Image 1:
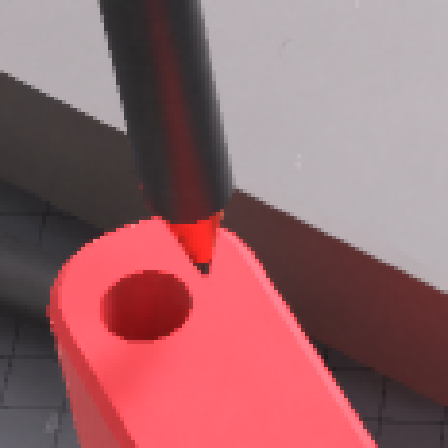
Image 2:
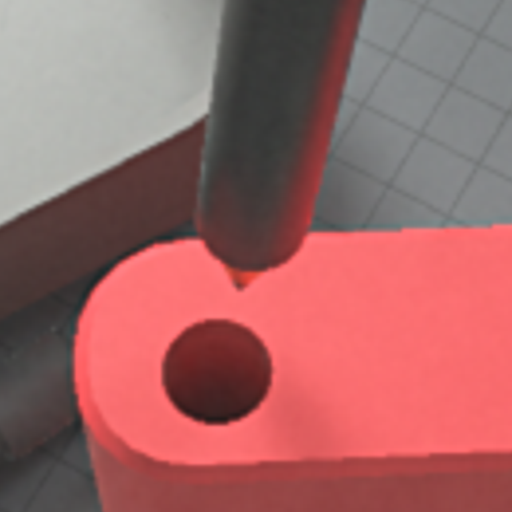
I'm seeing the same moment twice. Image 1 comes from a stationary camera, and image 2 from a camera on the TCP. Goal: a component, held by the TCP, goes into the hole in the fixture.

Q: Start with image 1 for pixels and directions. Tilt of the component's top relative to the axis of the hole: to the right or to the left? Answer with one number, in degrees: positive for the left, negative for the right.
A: 1
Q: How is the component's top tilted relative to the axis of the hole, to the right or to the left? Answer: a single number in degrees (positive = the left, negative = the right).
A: 1
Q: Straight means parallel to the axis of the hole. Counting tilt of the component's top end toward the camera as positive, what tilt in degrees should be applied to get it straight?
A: -5°
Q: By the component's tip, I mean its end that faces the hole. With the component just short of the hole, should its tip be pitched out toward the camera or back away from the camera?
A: Out toward the camera
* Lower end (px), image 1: (205, 273)
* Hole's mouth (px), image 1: (146, 306)
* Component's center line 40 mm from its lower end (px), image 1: (160, 51)
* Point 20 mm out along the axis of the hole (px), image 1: (122, 189)
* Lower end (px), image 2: (239, 285)
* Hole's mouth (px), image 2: (216, 371)
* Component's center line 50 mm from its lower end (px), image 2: (285, 43)
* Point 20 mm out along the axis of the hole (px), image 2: (211, 288)
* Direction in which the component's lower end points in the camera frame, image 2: [-0.08, 0.50, 0.86]
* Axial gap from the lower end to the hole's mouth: 4.3 mm
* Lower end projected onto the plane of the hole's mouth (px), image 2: (240, 303)
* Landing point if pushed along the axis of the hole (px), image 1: (209, 297)
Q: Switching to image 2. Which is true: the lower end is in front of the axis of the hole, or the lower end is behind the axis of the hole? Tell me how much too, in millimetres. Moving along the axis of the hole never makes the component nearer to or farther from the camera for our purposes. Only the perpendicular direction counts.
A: Behind, 6.7 mm
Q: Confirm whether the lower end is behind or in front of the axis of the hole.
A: Behind
